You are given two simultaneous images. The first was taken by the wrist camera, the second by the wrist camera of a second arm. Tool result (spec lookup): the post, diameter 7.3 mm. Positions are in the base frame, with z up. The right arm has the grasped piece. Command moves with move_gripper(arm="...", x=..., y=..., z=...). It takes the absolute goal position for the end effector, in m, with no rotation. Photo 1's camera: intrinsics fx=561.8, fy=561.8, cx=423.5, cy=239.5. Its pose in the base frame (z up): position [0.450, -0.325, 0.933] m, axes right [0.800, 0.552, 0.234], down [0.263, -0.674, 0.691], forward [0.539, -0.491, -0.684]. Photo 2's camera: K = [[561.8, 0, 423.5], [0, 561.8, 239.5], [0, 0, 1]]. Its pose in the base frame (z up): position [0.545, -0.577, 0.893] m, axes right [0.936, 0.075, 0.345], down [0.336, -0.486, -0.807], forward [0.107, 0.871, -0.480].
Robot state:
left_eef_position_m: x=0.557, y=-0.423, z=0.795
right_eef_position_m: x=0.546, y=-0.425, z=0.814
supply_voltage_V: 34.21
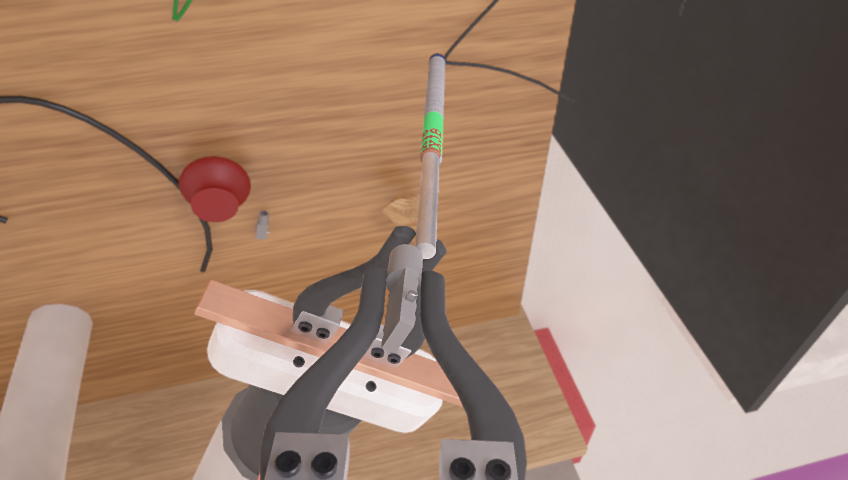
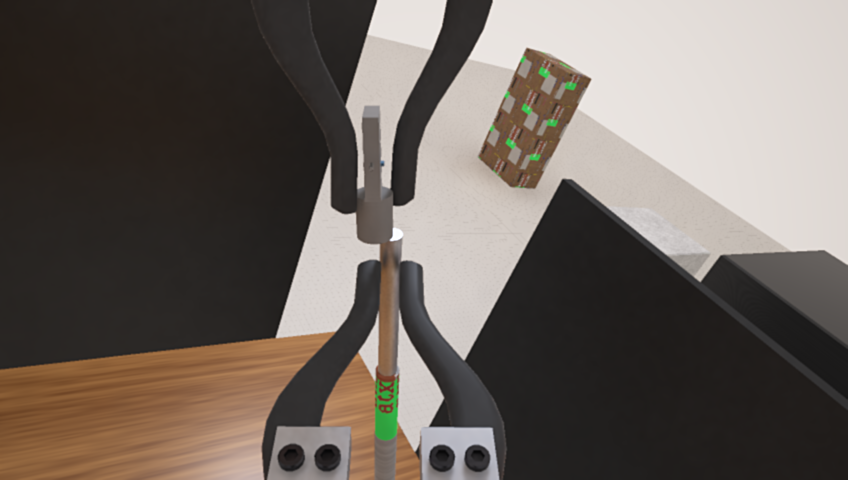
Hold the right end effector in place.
move_gripper(arm="right", x=0.546, y=-0.425, z=0.814)
